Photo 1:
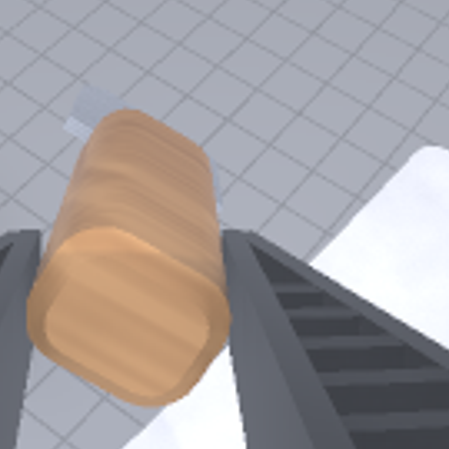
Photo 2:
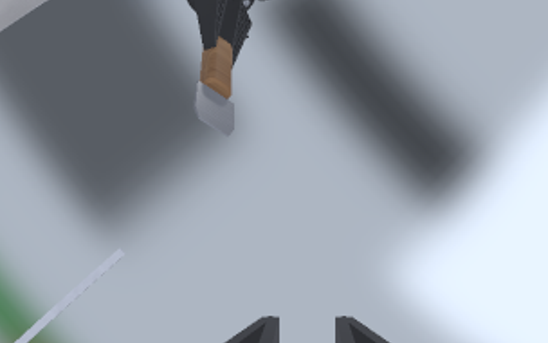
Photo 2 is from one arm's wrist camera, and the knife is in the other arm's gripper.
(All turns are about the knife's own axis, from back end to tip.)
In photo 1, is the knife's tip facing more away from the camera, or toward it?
Away

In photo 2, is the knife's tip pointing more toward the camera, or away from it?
Toward

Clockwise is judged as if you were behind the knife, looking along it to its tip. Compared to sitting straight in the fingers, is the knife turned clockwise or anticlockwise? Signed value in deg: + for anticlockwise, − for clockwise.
-31
